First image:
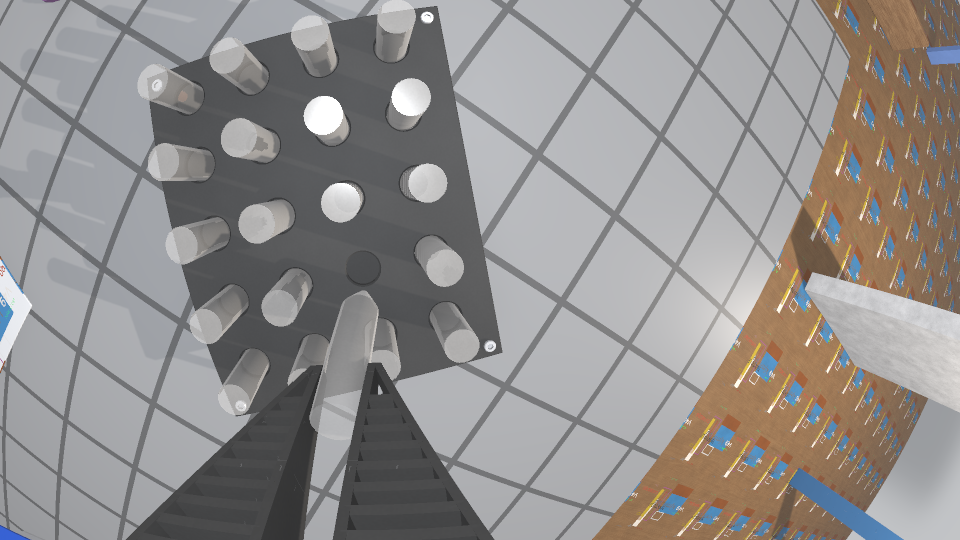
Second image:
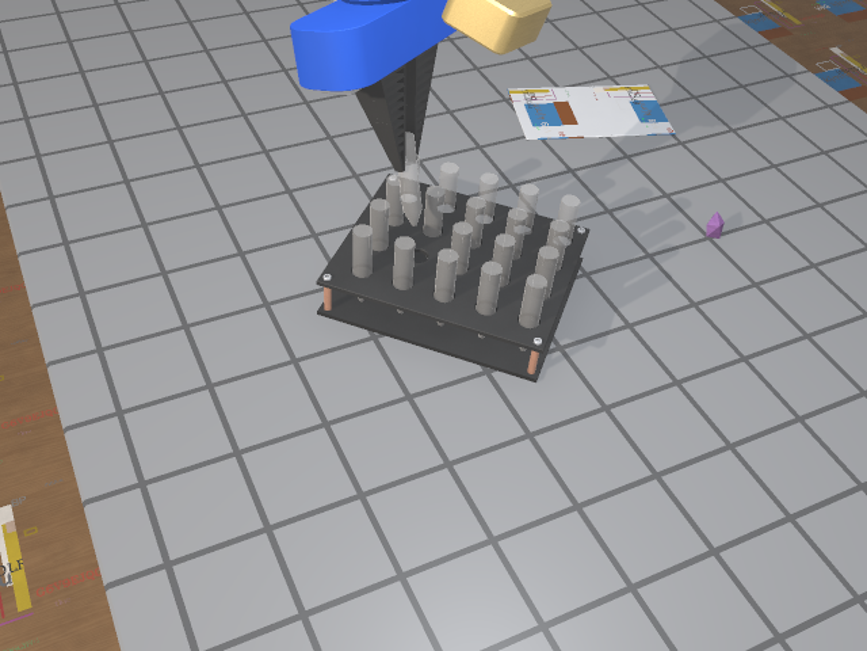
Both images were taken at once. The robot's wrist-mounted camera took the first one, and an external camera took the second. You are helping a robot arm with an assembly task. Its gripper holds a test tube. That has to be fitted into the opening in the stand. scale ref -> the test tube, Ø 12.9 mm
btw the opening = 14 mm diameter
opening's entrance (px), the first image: (362, 268)
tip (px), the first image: (363, 294)
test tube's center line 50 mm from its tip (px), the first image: (342, 388)
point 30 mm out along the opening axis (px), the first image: (361, 285)
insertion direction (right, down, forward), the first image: [-0.24, -0.19, 0.95]
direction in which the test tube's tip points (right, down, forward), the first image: [-0.11, -0.44, 0.89]
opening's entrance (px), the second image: (418, 255)
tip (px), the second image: (414, 225)
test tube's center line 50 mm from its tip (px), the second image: (406, 154)
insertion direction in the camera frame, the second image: [-0.06, 0.69, 0.72]
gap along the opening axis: 25 mm
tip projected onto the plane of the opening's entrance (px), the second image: (412, 253)
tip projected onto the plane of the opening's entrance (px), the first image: (364, 279)

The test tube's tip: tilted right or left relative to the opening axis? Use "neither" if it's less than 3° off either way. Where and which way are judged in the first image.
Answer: right

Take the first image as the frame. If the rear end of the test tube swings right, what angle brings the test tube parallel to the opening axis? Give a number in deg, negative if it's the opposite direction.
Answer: +7.2

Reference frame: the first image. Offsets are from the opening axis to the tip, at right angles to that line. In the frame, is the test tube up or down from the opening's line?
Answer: It's down from the line in the frame.

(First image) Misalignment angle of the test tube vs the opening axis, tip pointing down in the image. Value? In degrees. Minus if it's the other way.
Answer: -14.9

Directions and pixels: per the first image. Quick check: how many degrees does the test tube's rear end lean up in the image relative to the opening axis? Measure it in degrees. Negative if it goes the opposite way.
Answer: -14.9

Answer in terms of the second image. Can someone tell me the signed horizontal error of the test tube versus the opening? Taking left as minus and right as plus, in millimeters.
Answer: -4 mm

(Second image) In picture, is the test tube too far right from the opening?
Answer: No
